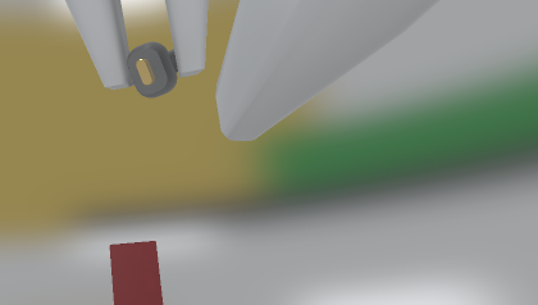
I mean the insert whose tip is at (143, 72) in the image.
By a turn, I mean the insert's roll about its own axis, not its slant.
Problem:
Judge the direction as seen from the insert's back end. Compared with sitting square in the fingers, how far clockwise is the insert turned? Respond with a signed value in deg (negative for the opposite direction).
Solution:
11
